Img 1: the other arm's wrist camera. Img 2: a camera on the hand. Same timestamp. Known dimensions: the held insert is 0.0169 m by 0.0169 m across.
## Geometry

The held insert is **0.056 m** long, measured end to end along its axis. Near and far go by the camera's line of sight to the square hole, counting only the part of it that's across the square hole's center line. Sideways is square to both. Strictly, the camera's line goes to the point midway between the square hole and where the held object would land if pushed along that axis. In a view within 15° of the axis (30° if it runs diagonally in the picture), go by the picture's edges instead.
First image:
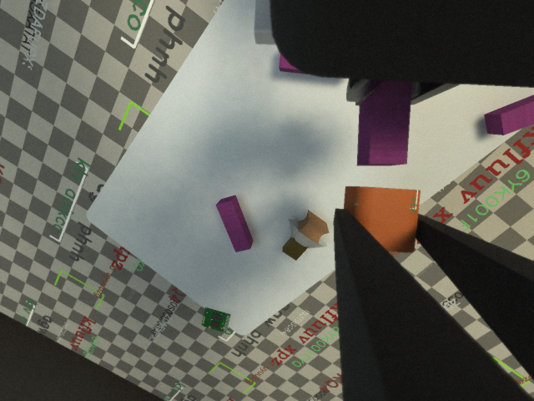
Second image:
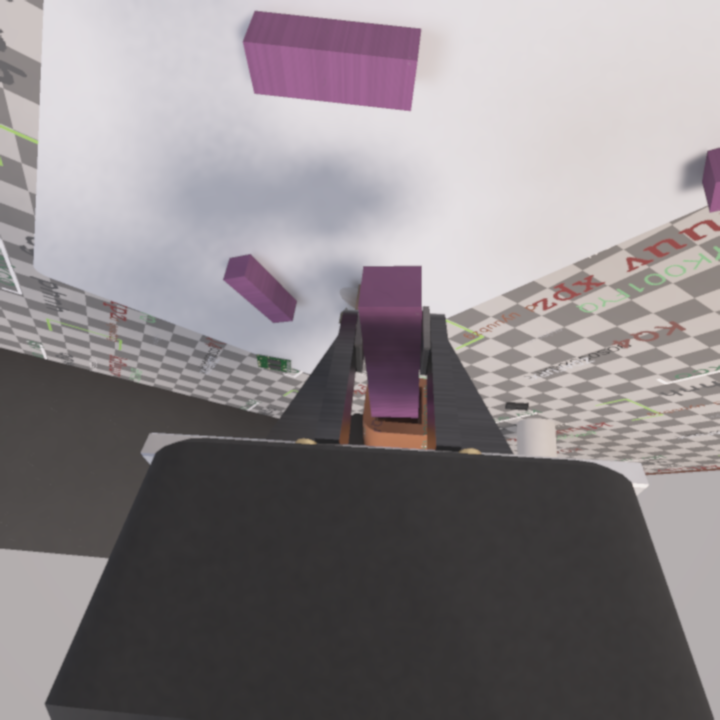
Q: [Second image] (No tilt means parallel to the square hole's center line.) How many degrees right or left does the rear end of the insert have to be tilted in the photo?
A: 3° right.
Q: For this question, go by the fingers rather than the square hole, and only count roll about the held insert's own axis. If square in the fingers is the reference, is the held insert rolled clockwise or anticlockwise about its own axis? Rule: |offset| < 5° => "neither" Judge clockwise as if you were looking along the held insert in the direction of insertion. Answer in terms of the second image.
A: neither
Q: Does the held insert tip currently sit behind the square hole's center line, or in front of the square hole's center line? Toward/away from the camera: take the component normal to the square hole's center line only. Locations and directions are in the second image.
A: In front
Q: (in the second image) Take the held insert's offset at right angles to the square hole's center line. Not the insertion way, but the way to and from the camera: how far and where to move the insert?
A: 5 mm farther from the camera
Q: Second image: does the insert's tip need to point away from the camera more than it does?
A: no
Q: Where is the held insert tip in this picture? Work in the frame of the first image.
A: (379, 164)
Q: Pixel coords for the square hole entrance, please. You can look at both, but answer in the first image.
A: (377, 188)
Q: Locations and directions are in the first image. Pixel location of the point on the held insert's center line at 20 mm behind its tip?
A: (382, 122)
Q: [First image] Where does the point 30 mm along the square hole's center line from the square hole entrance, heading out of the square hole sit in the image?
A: (382, 128)
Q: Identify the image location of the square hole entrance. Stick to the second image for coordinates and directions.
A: (399, 403)
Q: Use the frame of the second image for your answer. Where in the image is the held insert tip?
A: (395, 397)
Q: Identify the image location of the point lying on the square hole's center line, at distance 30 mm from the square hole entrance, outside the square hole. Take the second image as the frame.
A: (403, 354)
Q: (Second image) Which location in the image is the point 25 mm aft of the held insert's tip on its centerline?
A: (393, 355)
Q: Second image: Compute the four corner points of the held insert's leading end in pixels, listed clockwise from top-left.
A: (374, 379), (417, 379), (417, 417), (371, 416)
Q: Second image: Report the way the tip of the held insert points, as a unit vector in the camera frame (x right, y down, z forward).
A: [0.07, 0.62, 0.78]
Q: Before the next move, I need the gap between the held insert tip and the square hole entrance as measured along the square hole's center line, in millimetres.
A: 11
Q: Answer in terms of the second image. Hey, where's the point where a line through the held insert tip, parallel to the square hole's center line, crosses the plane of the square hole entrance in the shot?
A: (394, 414)
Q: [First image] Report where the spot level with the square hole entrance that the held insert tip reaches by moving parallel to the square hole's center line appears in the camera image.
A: (377, 187)
